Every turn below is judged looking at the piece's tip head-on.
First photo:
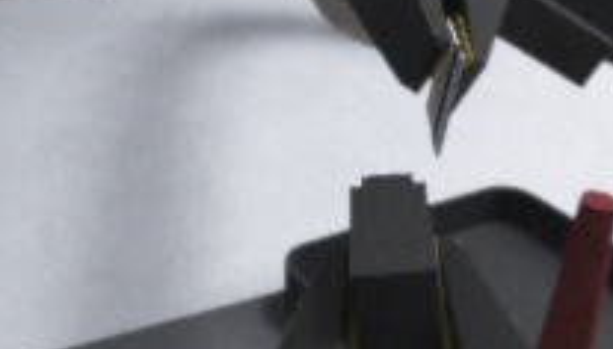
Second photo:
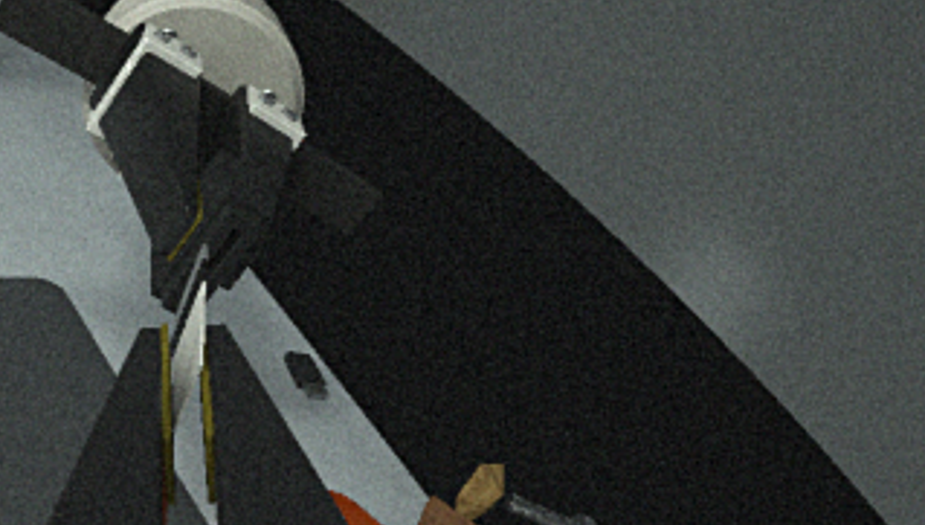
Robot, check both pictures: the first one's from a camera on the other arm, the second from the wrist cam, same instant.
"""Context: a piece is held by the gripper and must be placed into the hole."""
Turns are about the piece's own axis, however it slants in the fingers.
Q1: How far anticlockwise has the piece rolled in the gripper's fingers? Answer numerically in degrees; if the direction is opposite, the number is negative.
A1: 19

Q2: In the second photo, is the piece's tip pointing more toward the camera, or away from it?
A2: away

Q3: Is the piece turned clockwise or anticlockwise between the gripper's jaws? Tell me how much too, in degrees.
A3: anticlockwise, 19°
